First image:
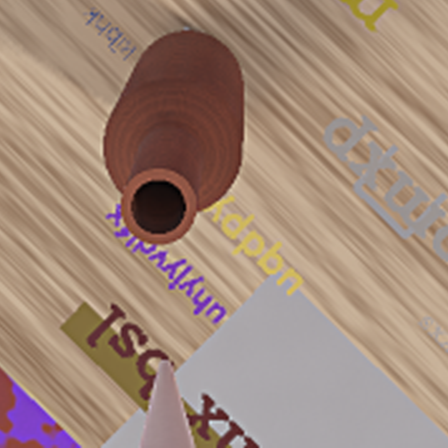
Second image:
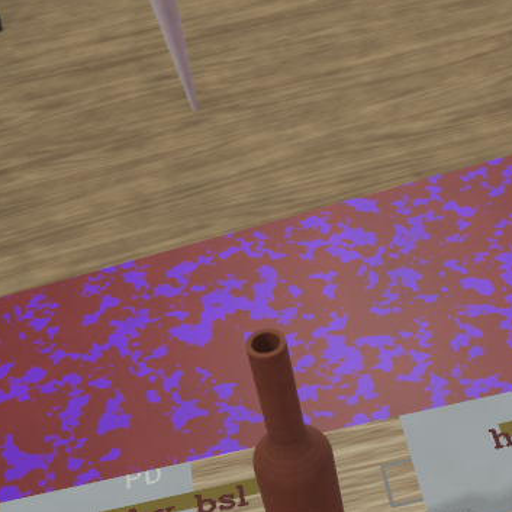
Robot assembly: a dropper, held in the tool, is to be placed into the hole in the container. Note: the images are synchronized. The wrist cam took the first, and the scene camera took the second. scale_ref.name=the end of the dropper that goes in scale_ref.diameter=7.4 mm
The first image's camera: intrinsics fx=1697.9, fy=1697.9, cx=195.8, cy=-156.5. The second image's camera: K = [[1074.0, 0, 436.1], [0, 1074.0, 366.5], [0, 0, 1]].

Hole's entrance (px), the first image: (158, 206)
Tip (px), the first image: (165, 365)
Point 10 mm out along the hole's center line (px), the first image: (155, 220)
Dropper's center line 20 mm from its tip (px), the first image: (166, 426)
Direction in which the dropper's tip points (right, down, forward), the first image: [-0.02, 0.01, 1.00]
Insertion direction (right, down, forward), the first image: [0.03, 0.01, 1.00]
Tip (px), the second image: (195, 108)
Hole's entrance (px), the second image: (265, 342)
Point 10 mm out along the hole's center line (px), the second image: (260, 319)
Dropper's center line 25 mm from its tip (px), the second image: (168, 16)
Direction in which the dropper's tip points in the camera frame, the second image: [0.07, 0.65, 0.76]
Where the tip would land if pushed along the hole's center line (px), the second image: (256, 353)
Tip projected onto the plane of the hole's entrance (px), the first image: (189, 205)
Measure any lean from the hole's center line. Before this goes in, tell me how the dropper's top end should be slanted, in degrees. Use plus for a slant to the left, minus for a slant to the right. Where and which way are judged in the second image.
-2°
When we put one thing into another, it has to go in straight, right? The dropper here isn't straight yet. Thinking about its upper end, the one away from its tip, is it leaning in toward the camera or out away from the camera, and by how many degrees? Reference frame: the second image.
In toward the camera, 2 degrees.
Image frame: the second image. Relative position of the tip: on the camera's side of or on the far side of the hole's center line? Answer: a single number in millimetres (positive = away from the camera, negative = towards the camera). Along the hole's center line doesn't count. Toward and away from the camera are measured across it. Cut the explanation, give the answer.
-4
